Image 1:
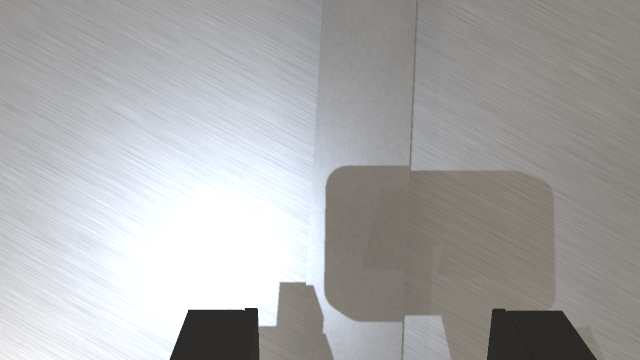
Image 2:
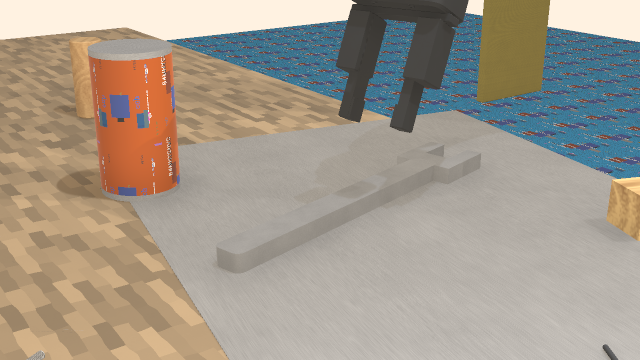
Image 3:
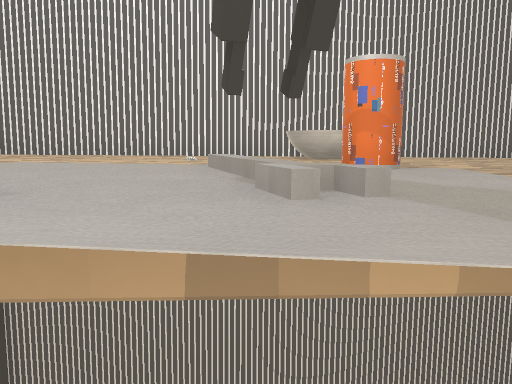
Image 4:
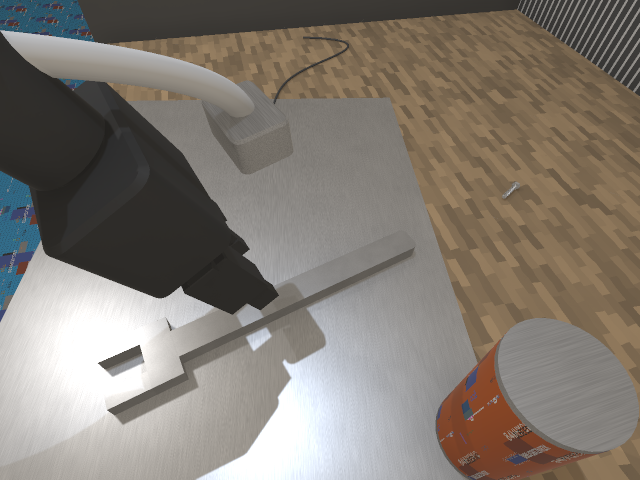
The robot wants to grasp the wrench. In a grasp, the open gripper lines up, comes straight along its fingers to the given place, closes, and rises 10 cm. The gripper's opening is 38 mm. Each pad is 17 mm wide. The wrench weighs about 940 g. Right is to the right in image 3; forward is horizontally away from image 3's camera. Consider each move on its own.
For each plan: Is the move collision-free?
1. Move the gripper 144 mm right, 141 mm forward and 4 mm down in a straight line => No.
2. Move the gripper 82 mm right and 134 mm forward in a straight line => No.
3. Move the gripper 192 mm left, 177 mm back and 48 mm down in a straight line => No.
